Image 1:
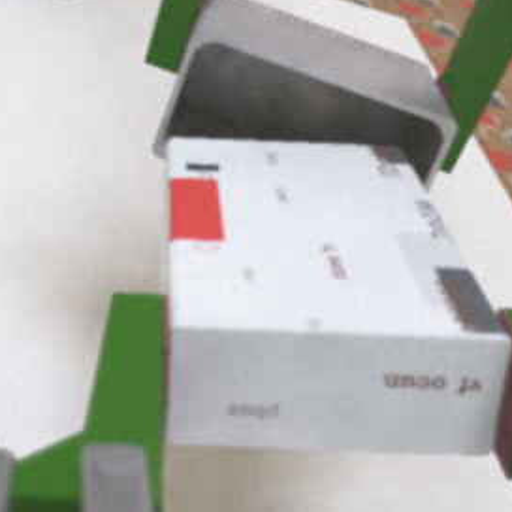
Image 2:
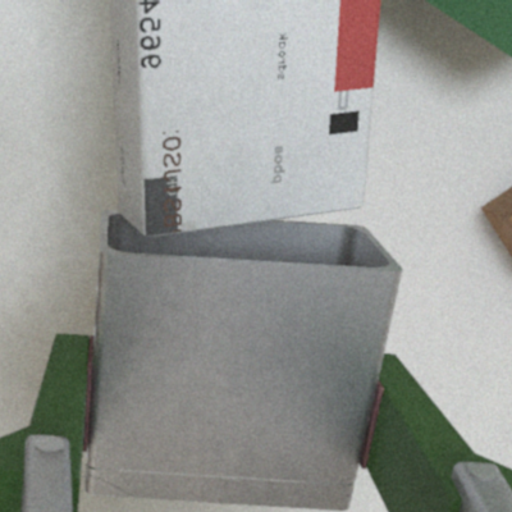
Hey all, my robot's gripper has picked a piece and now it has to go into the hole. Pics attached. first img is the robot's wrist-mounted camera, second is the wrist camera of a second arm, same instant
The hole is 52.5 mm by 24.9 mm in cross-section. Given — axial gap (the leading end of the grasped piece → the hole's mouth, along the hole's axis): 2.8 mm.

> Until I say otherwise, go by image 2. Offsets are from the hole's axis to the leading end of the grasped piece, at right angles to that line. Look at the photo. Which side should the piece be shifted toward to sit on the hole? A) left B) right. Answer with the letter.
B
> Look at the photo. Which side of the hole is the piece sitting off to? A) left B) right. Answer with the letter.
A
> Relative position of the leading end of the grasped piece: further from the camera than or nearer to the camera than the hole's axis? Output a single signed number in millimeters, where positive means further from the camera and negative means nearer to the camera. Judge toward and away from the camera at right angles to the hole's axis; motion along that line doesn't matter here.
10.0
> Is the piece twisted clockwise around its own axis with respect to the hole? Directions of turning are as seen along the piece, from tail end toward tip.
no
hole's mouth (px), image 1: [301, 139]
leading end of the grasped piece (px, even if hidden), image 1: [280, 187]
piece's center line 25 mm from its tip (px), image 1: [293, 234]
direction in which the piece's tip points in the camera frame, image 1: [0.02, -0.40, 0.91]
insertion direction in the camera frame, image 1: [0.13, -0.37, 0.92]
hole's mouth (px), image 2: [241, 238]
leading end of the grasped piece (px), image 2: [239, 209]
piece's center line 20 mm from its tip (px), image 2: [240, 110]
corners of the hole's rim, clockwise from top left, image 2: [108, 211], [359, 226], [395, 268], [106, 251]
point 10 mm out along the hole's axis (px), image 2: [248, 188]
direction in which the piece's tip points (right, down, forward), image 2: [0.06, 0.91, 0.41]
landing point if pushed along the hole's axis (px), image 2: [237, 222]
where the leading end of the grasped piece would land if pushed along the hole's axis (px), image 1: [281, 183]
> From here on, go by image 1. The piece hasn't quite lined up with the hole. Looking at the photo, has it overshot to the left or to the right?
It has overshot to the left.
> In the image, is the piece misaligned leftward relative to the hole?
Yes
